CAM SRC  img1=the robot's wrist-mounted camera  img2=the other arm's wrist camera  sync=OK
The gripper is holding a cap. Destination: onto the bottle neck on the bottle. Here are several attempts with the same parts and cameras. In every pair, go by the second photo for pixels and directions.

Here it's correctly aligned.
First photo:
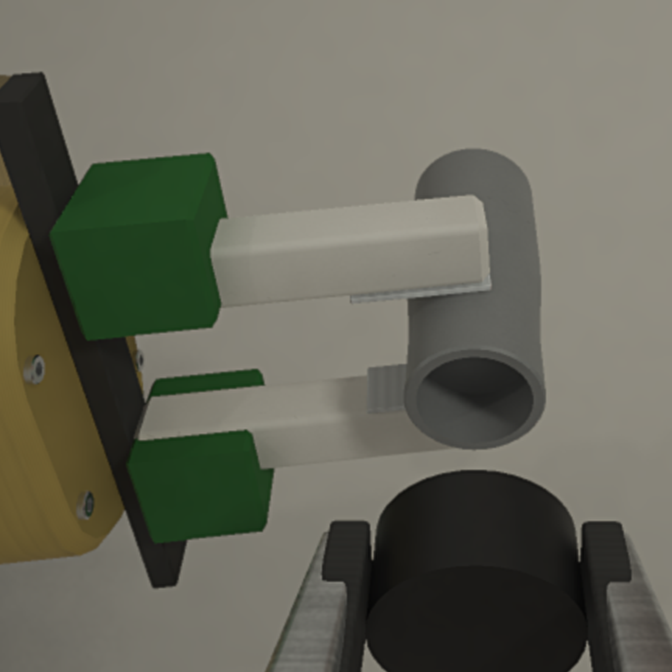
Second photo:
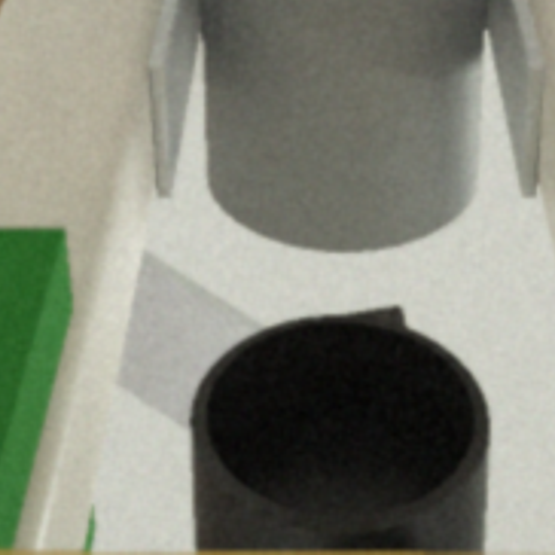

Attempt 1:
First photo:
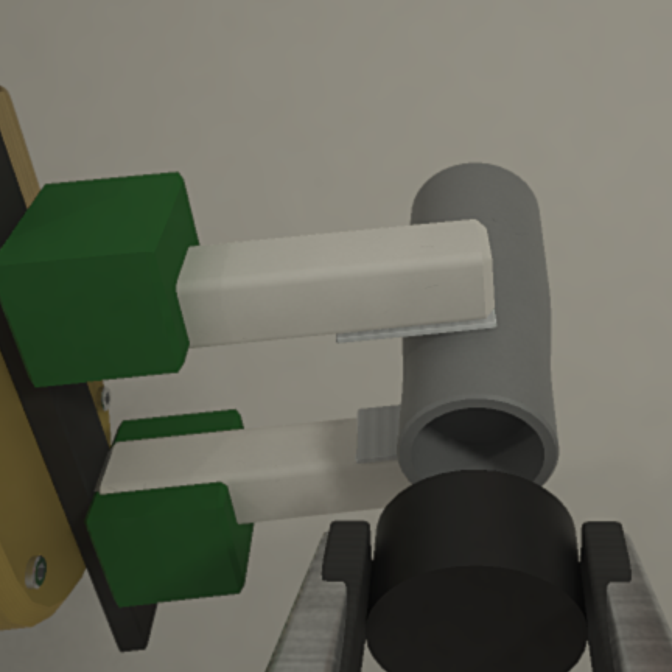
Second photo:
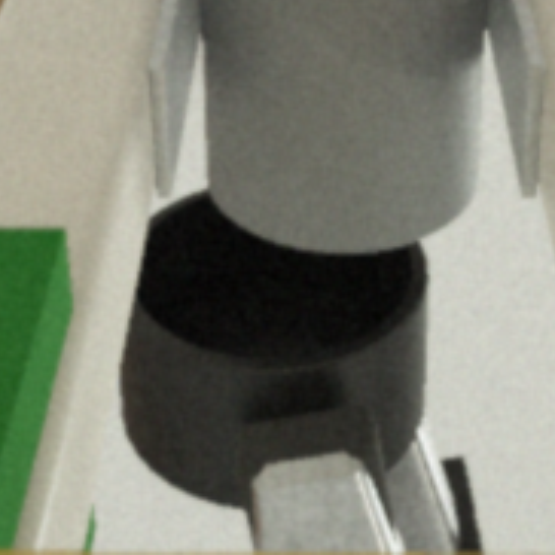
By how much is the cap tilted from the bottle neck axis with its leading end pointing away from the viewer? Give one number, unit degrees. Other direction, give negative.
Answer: 0
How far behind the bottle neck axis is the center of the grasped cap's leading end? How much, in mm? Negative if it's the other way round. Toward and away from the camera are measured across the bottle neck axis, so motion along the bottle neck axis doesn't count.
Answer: -0.6
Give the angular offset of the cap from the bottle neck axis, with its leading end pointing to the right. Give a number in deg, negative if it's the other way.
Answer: 0
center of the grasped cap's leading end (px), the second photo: (272, 262)
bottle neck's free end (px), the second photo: (341, 174)
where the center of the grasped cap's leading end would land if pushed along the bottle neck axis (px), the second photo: (271, 178)

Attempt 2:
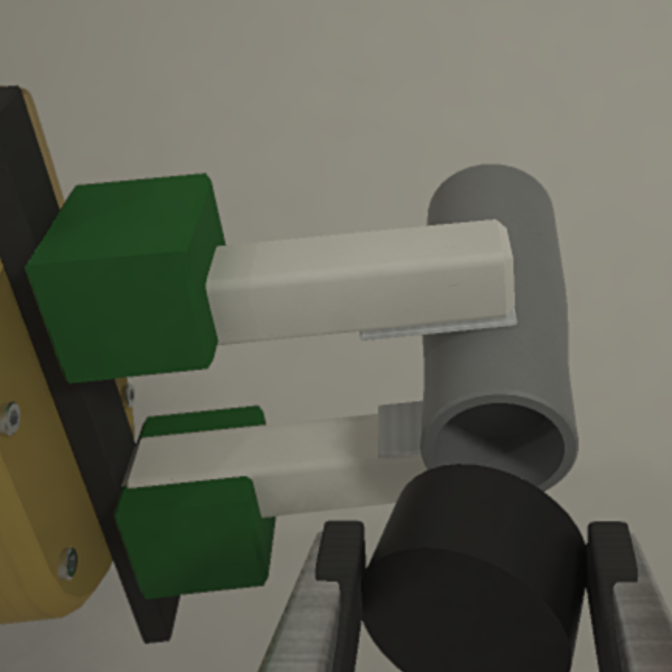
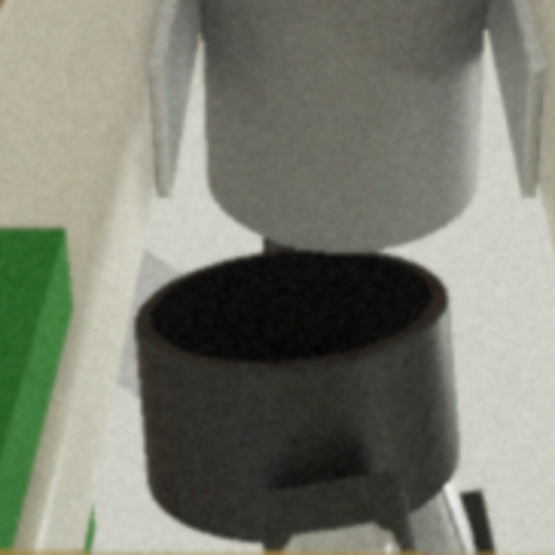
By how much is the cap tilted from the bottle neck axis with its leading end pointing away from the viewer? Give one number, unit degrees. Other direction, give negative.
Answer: 16
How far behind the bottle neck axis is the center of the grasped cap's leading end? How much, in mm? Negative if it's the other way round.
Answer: -2.1
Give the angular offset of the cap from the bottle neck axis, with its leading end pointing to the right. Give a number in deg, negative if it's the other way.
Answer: -5
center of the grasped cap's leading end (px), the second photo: (291, 301)
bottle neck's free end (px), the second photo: (341, 174)
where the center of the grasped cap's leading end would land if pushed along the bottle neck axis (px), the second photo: (291, 186)

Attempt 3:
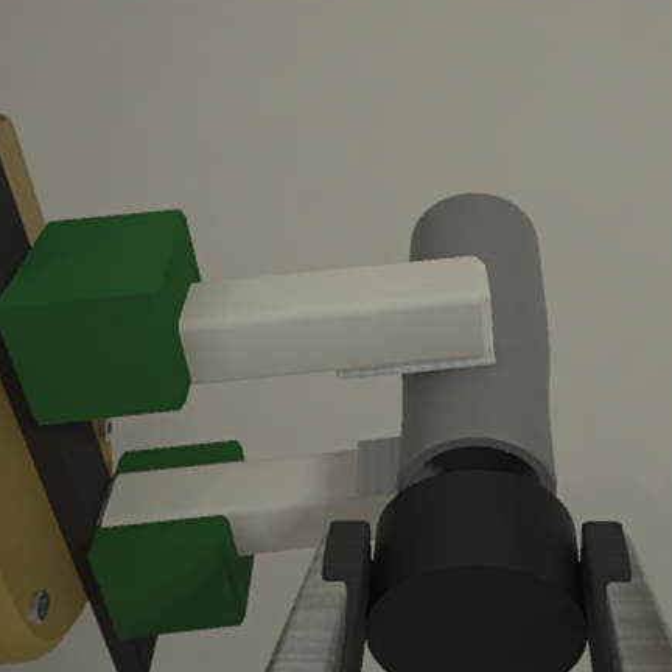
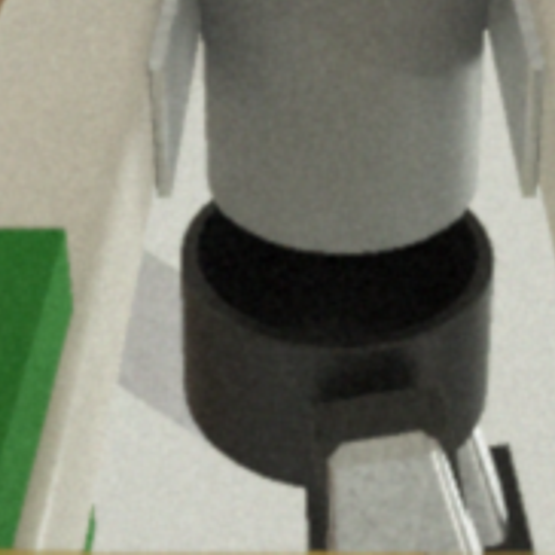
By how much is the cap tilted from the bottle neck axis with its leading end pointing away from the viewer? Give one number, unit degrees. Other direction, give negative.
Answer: 0
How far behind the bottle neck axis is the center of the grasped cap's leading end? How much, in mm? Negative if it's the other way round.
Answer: -0.2
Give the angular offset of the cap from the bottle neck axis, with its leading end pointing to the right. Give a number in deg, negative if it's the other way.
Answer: 0
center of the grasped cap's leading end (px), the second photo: (336, 244)
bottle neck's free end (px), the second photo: (341, 174)
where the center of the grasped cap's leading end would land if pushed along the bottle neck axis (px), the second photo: (337, 175)

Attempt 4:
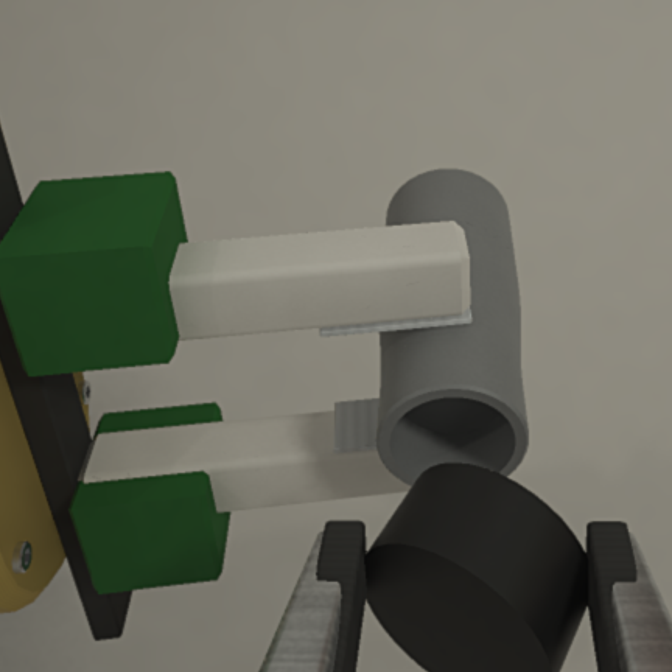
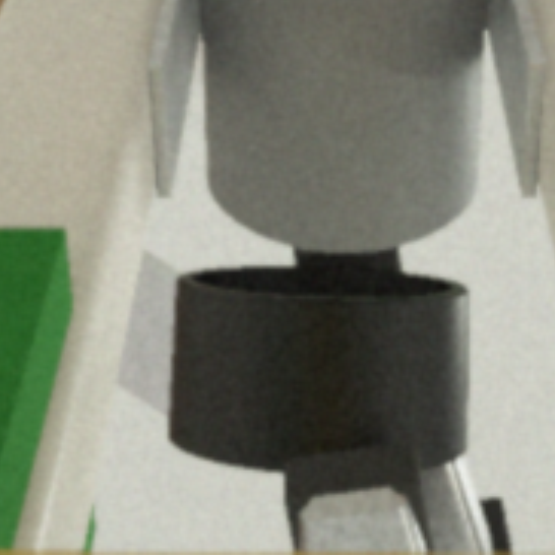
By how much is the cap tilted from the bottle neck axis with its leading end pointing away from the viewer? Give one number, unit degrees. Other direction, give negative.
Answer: 30
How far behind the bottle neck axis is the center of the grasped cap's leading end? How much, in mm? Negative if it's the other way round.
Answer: 6.8
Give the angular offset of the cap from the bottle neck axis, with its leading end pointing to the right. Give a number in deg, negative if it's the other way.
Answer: 1
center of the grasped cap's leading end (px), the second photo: (322, 280)
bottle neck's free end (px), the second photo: (341, 174)
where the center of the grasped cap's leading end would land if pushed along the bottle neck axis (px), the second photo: (322, 137)

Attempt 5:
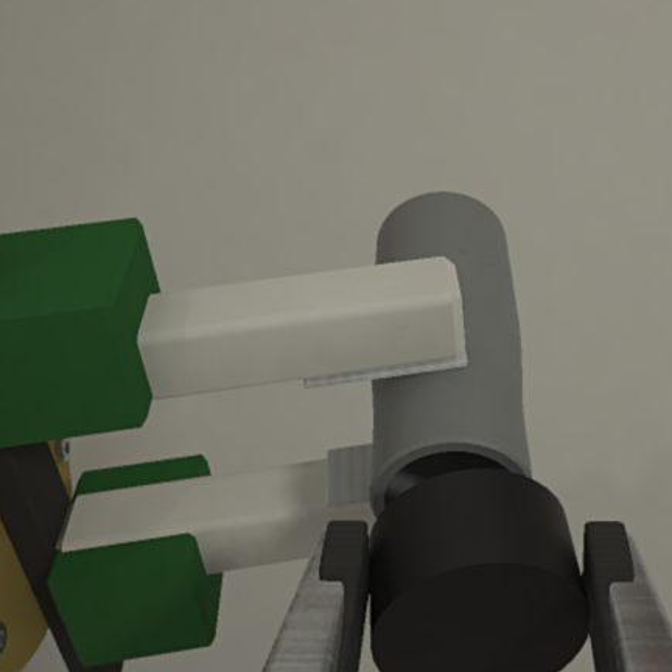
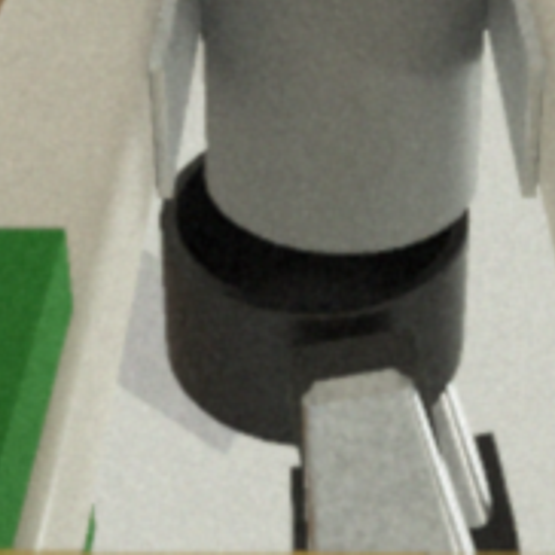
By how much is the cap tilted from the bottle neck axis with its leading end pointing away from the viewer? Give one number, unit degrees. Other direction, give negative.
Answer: -4
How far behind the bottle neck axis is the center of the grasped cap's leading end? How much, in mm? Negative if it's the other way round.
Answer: 2.2
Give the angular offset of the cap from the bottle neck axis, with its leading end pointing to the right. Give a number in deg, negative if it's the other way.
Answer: 0
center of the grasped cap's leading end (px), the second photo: (314, 206)
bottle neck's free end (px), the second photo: (341, 174)
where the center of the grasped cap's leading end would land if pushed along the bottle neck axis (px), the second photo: (314, 161)
